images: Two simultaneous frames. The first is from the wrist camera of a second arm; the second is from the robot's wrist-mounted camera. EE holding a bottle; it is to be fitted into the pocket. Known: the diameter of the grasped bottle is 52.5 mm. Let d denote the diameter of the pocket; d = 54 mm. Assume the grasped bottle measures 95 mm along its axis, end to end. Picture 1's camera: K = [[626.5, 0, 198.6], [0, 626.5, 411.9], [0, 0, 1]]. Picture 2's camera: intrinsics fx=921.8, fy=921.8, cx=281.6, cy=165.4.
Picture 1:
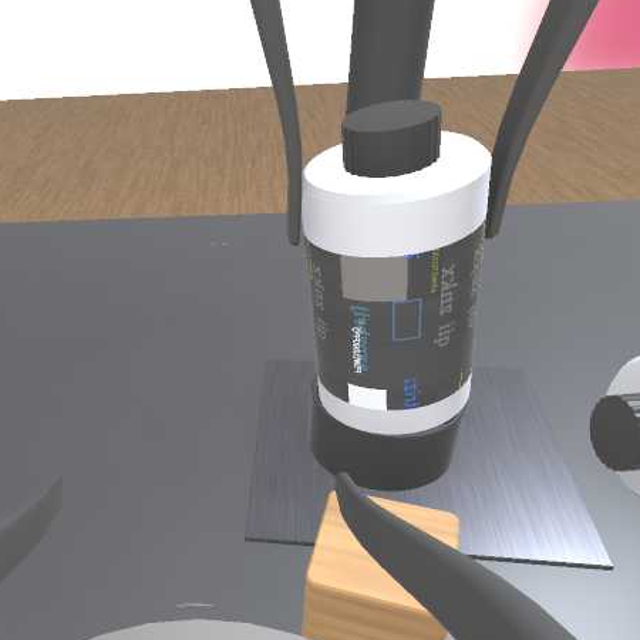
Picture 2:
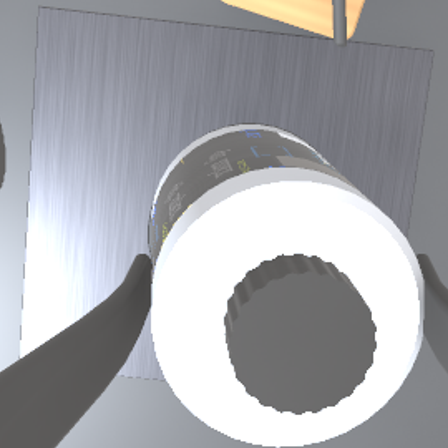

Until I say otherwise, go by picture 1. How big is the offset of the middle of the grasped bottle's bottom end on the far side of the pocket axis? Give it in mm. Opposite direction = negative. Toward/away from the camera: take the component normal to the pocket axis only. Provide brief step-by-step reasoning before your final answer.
Picture 1: leading end at (391, 390), pocket at (387, 390)
Picture 2: leading end at (247, 217), pocket at (247, 237)
Let g be the gap along the axis, d the offset away from picture 1's camera, and s the offset to the right in picture 1
s ≈ 1.7 mm
In picture 1 it looks 0.2 mm out along the axis: 0.82 g + 0.57 d = 0.2
In picture 2 it looks -5.3 mm out along the axis: 0.29 g + 0.95 d - 0.14 s = -5.3
Solving: g = 5.0 mm, d = -6.9 mm
Final answer: -6.9
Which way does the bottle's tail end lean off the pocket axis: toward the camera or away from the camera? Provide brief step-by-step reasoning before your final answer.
If it were straight, the bottle would be seen about 55° from end-on
It's seen about 51° from end-on
Its tail end leans 55 - 51 = 4° toward the camera, so its leading end points away from the camera
Final answer: Toward
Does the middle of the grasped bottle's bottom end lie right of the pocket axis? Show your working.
Leading end at (391, 390), pocket at (387, 390)
Gap along the axis ≈ 4.9 mm
Pushed straight in, it lands at (390, 401)
Its miss has a component of 4.8 px right
Scale that way ≈ 2.78 px/mm
Offset = 4.8 / 2.78 = 1.7 mm
Final answer: Yes
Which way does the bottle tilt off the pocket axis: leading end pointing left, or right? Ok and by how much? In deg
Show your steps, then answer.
Leading end at (391, 390)
50 mm back along its center line: (391, 266)
If it were straight, that would be at (412, 262)
The difference has a component of 20.2 px left
At about 3.28 px/mm, that's 20.2 / 3.28 = 6.2 mm
Its tail end leans asin(6.2 / 50) = 7° that way, so its leading end points right
Final answer: Right, 7 degrees
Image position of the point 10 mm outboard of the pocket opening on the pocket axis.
(390, 368)
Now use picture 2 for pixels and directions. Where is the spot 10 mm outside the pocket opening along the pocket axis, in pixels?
(246, 247)
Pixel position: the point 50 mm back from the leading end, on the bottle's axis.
(270, 269)
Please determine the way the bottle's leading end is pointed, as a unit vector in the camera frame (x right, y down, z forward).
[-0.14, -0.18, 0.97]
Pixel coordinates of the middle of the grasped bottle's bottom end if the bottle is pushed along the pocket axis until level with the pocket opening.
(248, 213)
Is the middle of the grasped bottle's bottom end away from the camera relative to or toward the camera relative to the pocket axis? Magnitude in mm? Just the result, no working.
Toward, 7.0 mm
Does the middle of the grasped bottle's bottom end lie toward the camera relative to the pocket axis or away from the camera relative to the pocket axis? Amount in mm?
Toward, 7.0 mm
